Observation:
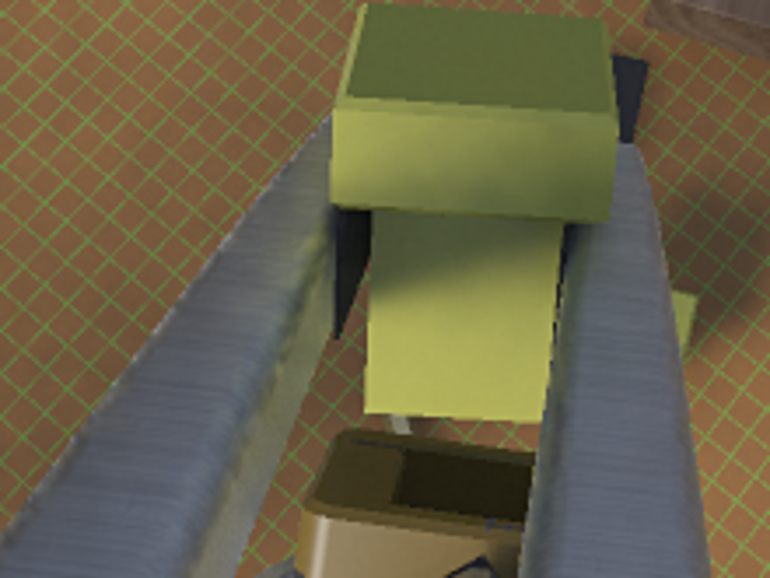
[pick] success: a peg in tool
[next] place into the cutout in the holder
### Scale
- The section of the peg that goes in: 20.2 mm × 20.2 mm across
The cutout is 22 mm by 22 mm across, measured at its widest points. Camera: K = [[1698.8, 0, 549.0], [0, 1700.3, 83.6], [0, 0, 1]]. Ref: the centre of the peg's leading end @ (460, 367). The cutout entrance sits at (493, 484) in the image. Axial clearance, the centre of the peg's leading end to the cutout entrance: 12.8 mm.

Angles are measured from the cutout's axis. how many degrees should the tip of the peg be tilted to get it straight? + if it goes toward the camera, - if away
+19°

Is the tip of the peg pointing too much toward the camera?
No

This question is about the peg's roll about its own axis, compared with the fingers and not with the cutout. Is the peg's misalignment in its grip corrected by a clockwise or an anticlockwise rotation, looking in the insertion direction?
Clockwise

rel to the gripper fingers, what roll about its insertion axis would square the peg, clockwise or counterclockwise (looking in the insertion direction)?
clockwise

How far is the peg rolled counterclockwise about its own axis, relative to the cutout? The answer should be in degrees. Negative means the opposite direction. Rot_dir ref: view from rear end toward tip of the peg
3

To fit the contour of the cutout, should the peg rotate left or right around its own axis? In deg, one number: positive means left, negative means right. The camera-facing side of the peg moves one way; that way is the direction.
3

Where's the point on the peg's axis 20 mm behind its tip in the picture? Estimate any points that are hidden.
(470, 213)

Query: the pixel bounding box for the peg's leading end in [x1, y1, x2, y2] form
[364, 315, 548, 423]

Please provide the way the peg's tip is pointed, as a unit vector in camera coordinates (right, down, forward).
[-0.08, 0.92, 0.40]

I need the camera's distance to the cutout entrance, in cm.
20.2 cm

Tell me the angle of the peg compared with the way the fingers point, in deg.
90

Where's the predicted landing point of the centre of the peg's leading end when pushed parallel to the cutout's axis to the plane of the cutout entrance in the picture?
(445, 474)
